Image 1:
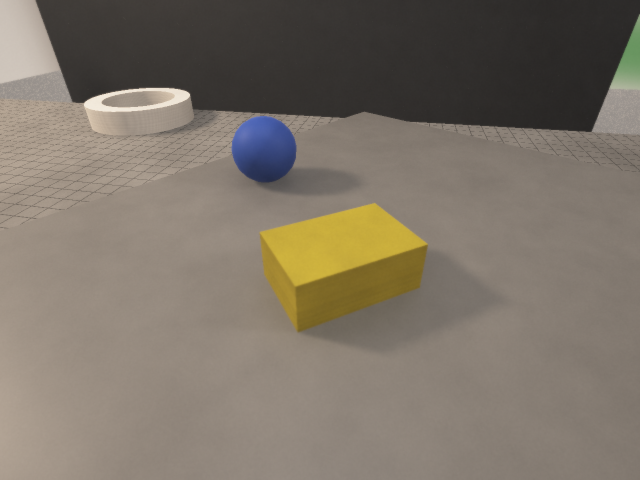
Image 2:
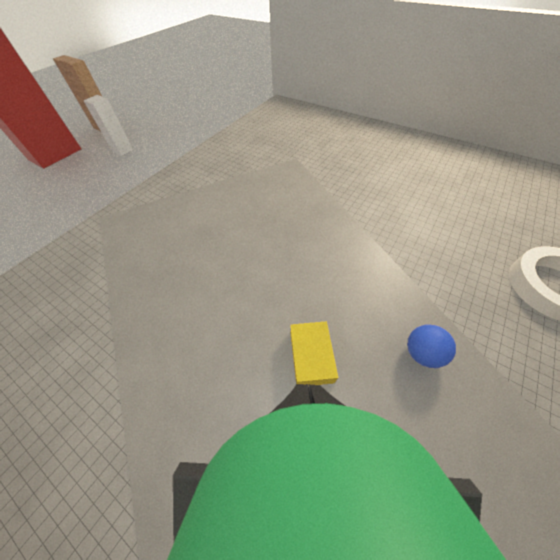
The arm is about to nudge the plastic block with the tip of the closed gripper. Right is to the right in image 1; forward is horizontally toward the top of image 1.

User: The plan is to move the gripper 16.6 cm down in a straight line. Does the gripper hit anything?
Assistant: Yes.
